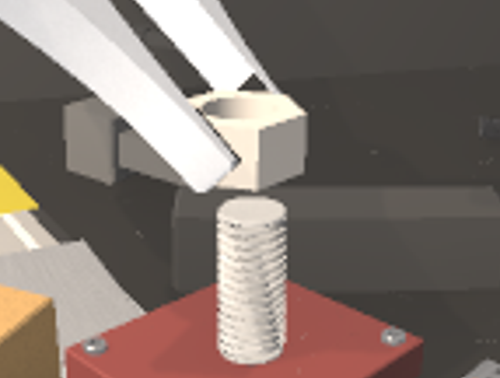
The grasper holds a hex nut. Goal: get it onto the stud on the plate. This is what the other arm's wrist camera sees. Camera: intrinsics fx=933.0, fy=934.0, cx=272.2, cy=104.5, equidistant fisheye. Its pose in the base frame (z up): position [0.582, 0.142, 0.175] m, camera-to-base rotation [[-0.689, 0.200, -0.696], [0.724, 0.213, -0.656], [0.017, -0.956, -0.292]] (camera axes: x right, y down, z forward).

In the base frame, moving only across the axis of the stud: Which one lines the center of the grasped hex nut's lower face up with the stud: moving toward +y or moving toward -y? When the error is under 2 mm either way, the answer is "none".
+y
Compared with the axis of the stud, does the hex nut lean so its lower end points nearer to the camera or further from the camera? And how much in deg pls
0 degrees
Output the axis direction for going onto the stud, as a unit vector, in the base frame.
[0.00, 0.00, -1.00]
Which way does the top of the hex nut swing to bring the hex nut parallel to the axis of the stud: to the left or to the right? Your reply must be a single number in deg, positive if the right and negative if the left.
0
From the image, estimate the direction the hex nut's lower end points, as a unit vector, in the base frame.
[0.00, 0.00, -1.00]
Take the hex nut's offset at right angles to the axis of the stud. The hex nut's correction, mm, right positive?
3.2 mm
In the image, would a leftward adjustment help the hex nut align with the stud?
No
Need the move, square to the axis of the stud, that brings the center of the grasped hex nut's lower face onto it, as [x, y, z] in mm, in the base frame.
[-1.1, 3.4, 0.0]
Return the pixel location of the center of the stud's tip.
[252, 209]
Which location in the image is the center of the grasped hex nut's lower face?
[238, 167]
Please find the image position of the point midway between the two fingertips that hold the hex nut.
[253, 155]
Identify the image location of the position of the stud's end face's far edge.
[252, 196]
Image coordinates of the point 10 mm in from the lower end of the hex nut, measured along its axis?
[238, 123]
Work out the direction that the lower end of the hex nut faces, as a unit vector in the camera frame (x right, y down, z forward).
[-0.02, 0.96, 0.29]
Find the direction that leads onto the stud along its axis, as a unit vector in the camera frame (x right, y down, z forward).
[-0.02, 0.96, 0.29]
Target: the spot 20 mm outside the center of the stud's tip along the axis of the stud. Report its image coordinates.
[253, 123]
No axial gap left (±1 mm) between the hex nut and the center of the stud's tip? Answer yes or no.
No
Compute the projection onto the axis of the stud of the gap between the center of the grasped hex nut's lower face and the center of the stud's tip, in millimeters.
9.4 mm
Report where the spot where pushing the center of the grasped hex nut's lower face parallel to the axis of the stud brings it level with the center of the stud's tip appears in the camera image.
[238, 206]
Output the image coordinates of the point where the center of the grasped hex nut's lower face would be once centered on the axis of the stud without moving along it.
[253, 169]
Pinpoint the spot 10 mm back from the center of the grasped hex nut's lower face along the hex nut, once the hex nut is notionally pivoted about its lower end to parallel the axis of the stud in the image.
[238, 123]
